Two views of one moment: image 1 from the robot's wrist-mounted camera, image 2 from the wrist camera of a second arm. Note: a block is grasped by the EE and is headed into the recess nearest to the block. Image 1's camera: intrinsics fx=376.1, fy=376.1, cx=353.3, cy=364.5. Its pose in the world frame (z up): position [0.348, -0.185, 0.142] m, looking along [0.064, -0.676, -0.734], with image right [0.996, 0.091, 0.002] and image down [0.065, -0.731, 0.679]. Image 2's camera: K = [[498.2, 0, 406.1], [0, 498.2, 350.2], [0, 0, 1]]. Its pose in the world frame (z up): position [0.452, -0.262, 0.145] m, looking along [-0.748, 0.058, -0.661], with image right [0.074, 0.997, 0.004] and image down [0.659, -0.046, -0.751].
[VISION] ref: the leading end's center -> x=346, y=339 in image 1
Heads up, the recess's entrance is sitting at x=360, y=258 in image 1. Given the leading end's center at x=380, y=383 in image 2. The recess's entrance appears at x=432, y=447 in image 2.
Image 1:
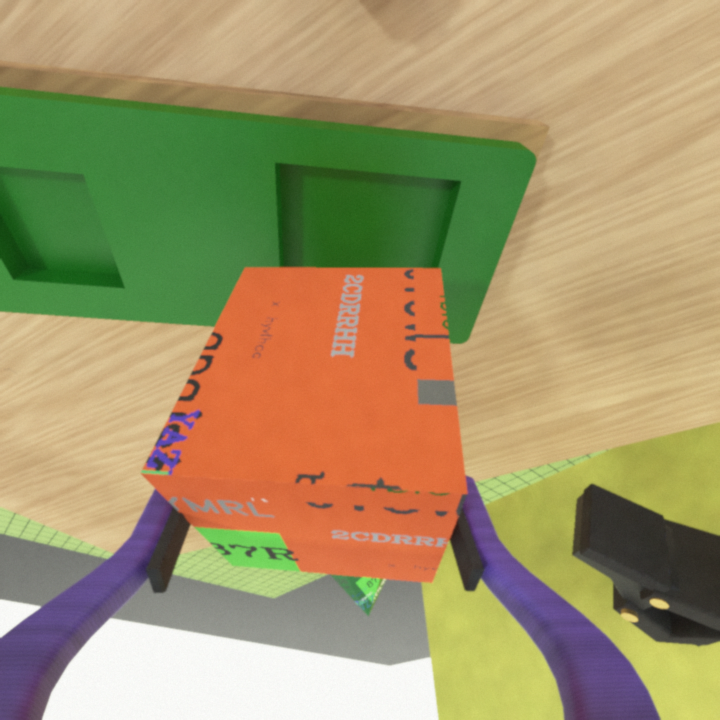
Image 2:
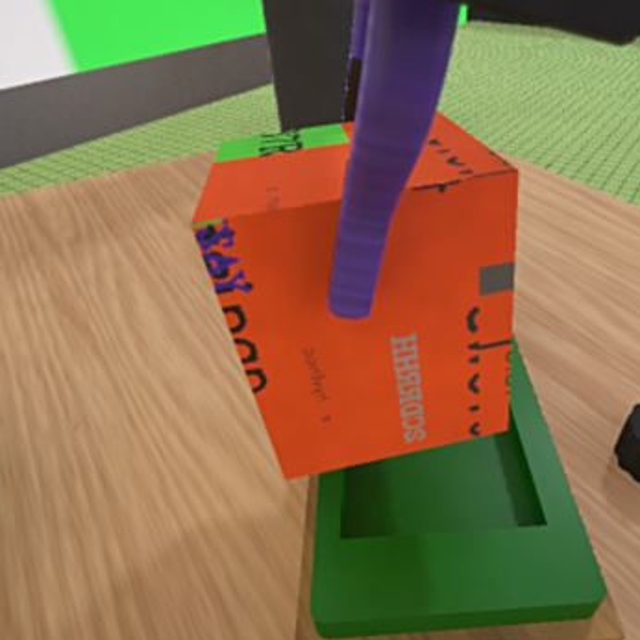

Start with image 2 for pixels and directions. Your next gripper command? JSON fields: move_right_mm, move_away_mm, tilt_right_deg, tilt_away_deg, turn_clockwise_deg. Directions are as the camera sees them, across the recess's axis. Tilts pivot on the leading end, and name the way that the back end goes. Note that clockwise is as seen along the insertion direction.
{"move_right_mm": 15.6, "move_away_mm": -1.8, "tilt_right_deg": 5, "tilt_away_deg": -4, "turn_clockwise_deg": 8}
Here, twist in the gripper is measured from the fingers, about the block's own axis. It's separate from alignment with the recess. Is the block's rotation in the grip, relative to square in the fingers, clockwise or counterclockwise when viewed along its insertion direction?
Counterclockwise
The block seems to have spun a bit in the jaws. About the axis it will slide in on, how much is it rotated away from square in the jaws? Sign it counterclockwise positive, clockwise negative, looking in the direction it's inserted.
8°
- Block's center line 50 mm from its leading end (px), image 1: x=325, y=485
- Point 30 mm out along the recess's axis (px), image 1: x=361, y=307
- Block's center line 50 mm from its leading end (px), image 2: x=352, y=210
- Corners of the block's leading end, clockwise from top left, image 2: x=282, y=347, x=447, y=315, x=507, y=430, x=285, y=480
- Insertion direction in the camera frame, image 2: [0.00, 0.75, 0.66]
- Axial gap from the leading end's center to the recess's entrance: 26.2 mm
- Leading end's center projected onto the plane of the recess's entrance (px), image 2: x=382, y=442
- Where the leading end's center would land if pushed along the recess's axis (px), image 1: x=347, y=295
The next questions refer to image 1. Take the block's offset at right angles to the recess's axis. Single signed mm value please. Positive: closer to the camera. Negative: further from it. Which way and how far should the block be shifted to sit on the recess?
15.0
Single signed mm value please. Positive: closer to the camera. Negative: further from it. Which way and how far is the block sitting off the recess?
-15.0
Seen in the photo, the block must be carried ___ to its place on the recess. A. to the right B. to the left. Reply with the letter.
A
